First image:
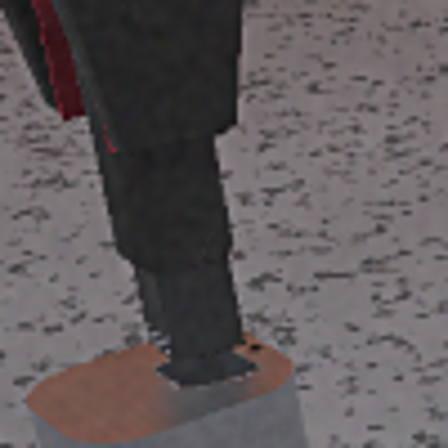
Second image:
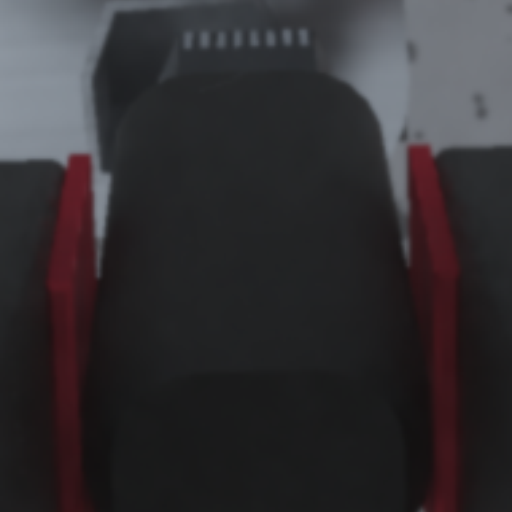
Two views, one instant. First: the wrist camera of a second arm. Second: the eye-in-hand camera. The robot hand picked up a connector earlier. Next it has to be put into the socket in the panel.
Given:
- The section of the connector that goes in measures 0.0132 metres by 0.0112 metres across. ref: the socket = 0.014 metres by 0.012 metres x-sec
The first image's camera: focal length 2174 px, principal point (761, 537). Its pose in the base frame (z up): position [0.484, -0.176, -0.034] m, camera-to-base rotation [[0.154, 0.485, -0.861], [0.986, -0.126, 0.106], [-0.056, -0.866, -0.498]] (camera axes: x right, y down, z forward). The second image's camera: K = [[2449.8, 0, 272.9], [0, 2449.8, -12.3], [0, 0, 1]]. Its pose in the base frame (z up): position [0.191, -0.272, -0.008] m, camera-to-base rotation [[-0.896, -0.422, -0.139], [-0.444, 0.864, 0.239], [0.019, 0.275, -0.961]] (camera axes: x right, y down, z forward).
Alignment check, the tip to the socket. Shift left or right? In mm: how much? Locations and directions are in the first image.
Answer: right, 1 mm

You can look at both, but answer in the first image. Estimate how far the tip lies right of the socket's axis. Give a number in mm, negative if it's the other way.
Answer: -1

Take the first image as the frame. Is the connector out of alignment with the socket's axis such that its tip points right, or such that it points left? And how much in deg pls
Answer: 0°

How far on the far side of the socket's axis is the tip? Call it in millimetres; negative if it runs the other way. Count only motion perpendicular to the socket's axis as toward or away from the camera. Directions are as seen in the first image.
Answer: 4

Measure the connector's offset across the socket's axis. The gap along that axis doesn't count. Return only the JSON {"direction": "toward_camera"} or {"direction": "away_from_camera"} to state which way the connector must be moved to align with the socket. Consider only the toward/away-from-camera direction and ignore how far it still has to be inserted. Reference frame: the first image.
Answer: {"direction": "toward_camera"}

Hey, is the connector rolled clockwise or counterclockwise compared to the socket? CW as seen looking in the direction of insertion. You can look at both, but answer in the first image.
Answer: clockwise
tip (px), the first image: (195, 342)
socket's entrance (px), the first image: (204, 366)
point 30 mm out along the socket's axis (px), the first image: (167, 183)
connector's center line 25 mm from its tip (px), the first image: (163, 190)
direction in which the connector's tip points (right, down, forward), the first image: [0.06, 0.87, 0.50]
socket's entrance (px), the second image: (190, 86)
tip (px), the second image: (247, 106)
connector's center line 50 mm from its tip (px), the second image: (257, 424)
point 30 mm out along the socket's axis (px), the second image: (184, 246)
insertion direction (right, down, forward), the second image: [-0.02, -0.28, 0.96]
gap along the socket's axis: 3 mm
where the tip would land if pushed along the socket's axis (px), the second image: (247, 94)
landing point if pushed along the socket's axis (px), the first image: (198, 357)
